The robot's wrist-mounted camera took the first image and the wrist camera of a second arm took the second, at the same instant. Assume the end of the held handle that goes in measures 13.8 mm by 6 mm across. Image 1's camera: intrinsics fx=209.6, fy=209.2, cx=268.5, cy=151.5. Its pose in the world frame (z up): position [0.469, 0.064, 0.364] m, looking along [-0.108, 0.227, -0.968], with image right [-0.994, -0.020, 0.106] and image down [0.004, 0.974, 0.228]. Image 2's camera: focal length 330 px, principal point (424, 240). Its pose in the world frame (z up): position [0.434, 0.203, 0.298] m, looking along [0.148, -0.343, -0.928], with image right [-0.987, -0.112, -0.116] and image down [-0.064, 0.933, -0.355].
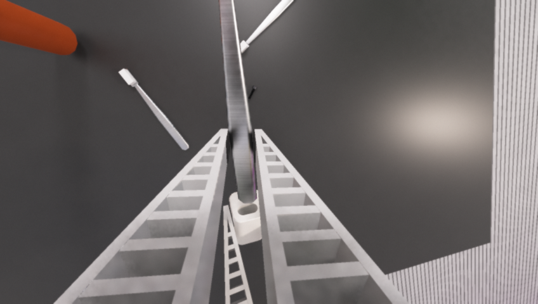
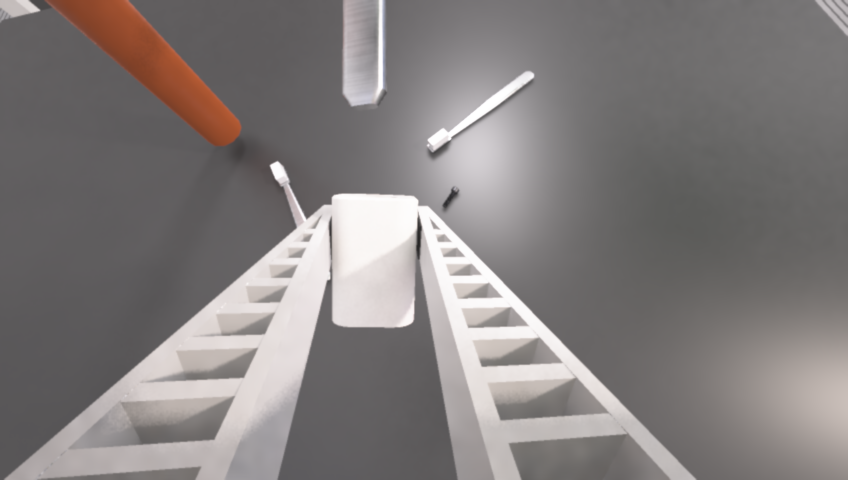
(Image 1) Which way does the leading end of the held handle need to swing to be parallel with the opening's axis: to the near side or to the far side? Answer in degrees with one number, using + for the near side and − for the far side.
-11.4
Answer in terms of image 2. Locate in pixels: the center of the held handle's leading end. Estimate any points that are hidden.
(364, 107)
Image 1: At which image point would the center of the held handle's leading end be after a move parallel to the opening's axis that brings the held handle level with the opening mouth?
(247, 220)
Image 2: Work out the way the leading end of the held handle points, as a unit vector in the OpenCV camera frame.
[0.01, 1.00, -0.04]
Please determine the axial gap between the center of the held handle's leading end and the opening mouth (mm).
26.8 mm
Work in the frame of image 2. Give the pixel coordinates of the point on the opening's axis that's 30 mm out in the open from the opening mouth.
(374, 104)
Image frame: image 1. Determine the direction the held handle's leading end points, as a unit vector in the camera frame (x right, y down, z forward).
[0.02, 0.85, 0.53]
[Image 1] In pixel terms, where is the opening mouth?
(247, 209)
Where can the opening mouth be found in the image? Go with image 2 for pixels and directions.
(373, 196)
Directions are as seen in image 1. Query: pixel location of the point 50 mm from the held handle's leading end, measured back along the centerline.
(241, 141)
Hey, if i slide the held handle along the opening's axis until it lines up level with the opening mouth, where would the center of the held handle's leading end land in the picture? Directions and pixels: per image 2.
(363, 197)
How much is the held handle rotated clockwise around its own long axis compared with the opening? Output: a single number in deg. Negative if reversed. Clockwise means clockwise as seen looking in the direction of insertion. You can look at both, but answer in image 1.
20.2
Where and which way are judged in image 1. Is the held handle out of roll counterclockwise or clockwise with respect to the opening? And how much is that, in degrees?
clockwise, 20.2°
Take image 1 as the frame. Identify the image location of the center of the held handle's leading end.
(247, 201)
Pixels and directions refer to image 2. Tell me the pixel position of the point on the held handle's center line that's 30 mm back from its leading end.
(364, 9)
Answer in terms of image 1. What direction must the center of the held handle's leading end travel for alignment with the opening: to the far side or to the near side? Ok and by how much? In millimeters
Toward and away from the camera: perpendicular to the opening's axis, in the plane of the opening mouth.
far side, 10.4 mm
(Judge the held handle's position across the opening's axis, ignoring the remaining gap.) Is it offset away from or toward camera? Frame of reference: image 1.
Toward
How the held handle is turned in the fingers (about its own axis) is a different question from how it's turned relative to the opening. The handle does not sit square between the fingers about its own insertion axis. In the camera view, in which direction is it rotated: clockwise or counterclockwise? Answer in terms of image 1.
Clockwise
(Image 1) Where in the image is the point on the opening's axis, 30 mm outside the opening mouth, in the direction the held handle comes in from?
(247, 187)
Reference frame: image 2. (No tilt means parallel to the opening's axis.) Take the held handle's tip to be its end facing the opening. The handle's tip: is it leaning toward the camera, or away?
toward
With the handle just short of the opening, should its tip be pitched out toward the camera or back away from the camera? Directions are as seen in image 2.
Back away from the camera
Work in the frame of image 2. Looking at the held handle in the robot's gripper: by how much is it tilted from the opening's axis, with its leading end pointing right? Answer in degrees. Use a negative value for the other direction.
0.6
